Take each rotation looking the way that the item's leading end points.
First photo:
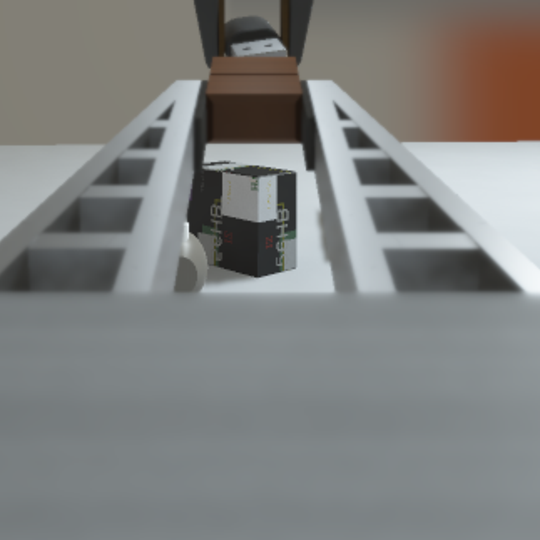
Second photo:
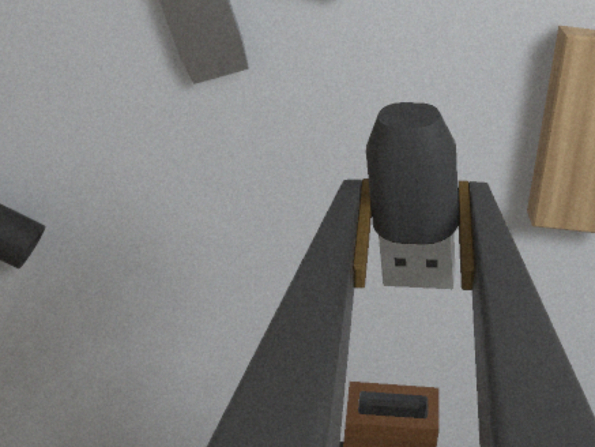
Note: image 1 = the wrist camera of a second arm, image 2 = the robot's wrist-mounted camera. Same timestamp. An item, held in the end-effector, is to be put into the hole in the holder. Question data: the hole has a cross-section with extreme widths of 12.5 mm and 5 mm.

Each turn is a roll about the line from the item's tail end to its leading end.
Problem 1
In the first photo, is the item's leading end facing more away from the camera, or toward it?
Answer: toward
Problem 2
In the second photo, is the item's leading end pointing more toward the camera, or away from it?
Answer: away
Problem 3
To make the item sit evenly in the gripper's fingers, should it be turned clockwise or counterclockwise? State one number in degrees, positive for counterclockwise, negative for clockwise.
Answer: 7
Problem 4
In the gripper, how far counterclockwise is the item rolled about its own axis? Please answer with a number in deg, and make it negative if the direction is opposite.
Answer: -7
